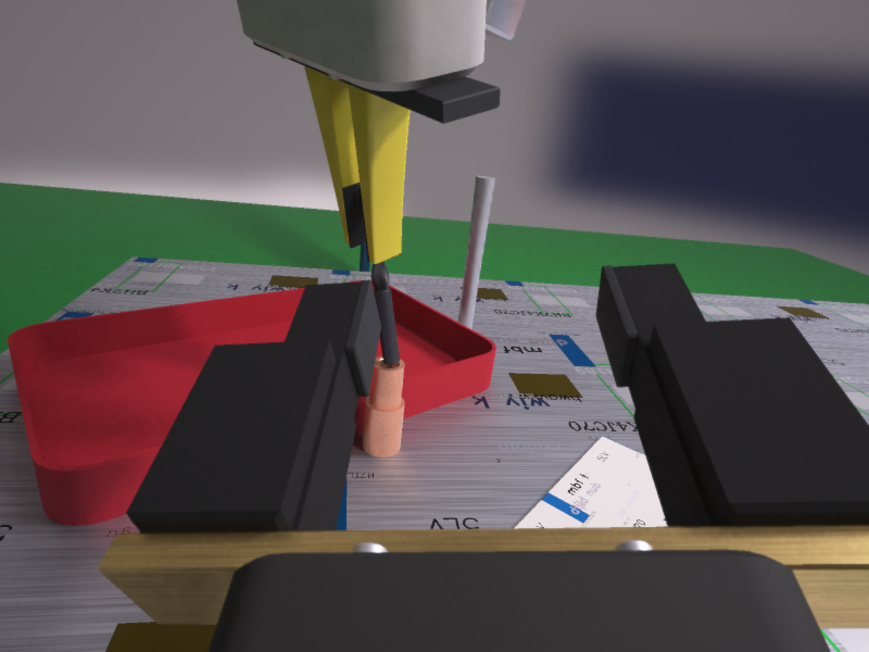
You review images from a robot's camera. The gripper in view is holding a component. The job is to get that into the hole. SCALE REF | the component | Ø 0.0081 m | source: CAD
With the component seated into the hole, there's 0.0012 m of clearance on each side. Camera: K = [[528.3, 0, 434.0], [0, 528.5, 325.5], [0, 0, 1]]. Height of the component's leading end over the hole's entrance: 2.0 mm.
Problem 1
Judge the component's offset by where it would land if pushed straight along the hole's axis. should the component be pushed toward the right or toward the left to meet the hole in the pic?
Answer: toward the left
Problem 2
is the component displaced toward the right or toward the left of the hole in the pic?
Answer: toward the right
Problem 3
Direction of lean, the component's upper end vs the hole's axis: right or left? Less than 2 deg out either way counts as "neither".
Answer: Left
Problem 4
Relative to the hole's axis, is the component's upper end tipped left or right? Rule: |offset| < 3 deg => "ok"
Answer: Left
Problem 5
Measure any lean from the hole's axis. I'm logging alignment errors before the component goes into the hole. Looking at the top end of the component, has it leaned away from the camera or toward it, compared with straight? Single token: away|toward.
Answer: away
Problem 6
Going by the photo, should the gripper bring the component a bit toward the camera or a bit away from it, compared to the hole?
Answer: A bit away from the camera, 2.9 mm.
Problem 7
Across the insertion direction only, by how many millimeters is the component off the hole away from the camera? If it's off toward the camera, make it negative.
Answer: -2.9 mm
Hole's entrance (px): [388, 363]
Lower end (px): [391, 362]
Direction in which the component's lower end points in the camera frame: [0.10, 0.93, 0.35]
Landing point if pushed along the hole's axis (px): [391, 366]
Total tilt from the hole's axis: 12 deg
